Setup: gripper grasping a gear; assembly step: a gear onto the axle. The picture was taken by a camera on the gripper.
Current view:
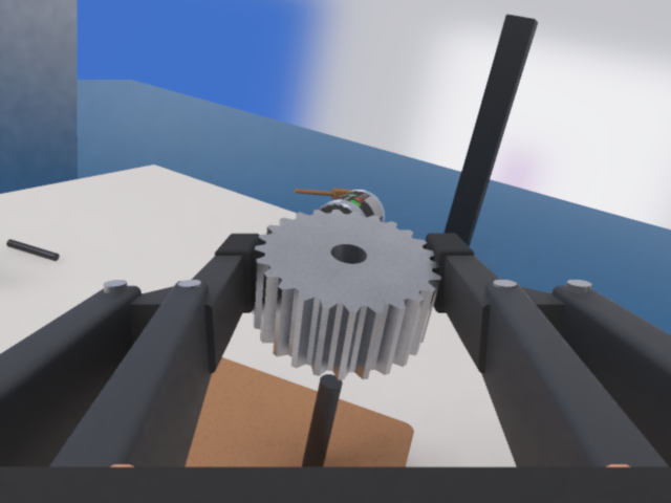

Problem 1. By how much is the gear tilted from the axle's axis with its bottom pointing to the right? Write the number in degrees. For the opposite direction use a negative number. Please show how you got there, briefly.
Bottom at (339, 316)
20 mm back along its center line: (348, 258)
If it were straight, that would be at (352, 253)
The difference has a component of 3.0 px to the left
At about 3.69 px/mm, that's 3.0 / 3.69 = 0.8 mm
Its back end leans asin(0.8 / 20) = 2° that way, so its bottom points to the right
=> +2
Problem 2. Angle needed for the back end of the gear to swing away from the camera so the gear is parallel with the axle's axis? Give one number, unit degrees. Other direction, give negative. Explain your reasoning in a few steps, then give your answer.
If it were straight, the gear would be seen about 61° from end-on
It's seen about 51° from end-on
Its back end leans 61 - 51 = 10° nearer to the camera, so its bottom points further from the camera
=> +10
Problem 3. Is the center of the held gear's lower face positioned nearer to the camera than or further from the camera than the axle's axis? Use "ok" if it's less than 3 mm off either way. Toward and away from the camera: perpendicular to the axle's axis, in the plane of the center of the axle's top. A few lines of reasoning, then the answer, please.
Bottom at (339, 316), axle at (331, 381)
Gap along the axis ≈ 26.2 mm
Pushed straight on, it lands at (323, 389)
Its miss has a component of 9.7 px nearer to the camera
Scale that way ≈ 1.97 px/mm
Offset = 9.7 / 1.97 = 4.9 mm
=> nearer
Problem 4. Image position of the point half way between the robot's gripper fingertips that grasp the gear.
(343, 261)
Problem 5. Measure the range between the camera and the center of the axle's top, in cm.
17.2 cm
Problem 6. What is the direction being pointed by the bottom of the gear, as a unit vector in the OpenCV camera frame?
[-0.12, 0.84, 0.53]
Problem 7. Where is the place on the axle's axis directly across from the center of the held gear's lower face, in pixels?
(347, 309)
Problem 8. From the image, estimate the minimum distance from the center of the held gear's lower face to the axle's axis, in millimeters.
5.3 mm
